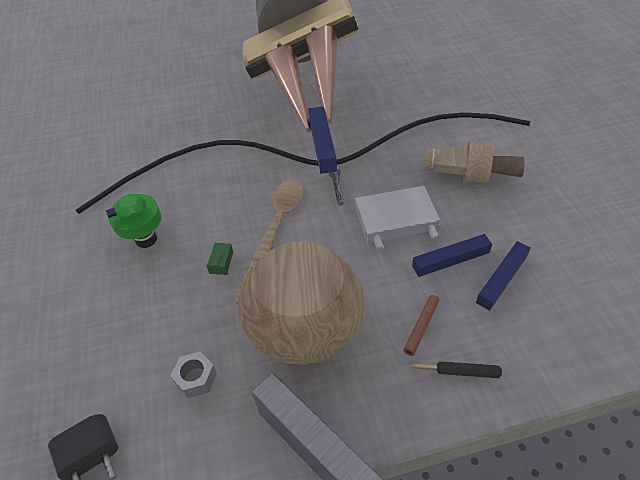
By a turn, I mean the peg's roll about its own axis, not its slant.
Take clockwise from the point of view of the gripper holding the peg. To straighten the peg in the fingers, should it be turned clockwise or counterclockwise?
Clockwise
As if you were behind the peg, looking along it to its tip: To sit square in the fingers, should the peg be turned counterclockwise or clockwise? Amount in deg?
Clockwise, 19 degrees
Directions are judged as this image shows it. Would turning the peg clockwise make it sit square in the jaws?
No
